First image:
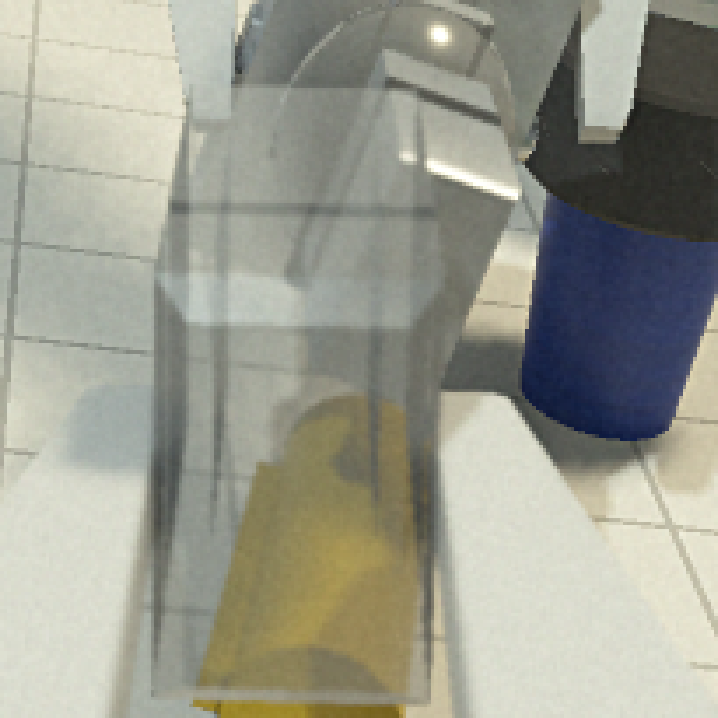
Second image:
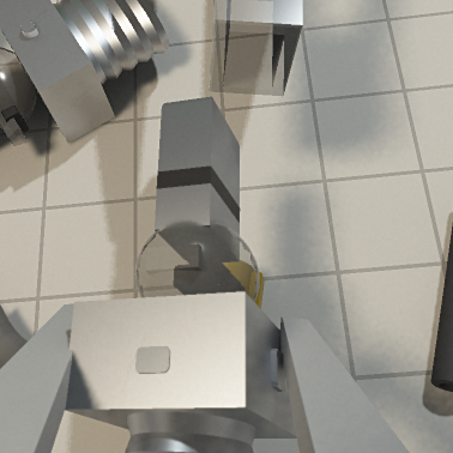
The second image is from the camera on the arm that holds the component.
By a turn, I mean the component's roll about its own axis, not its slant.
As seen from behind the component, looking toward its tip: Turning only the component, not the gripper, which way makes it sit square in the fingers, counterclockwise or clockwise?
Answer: Clockwise

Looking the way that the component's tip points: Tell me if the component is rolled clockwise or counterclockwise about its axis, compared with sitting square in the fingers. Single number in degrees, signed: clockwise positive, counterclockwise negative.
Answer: -19
